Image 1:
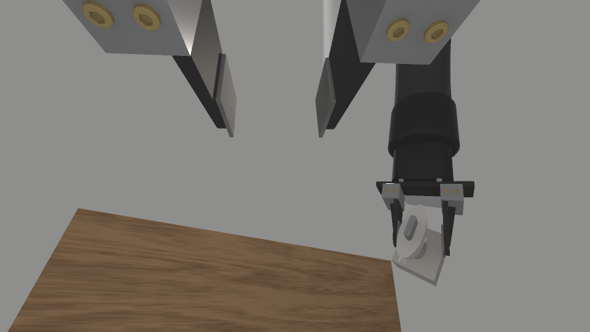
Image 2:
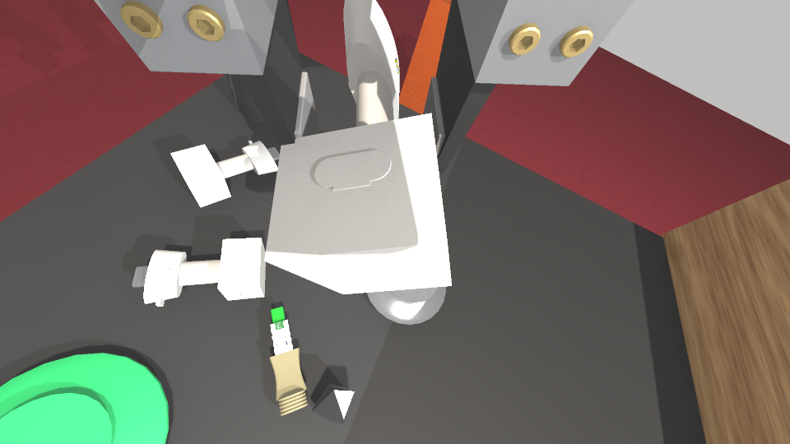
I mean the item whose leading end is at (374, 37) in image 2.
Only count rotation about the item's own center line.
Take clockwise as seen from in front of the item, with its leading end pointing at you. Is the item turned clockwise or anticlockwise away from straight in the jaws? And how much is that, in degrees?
clockwise, 16°
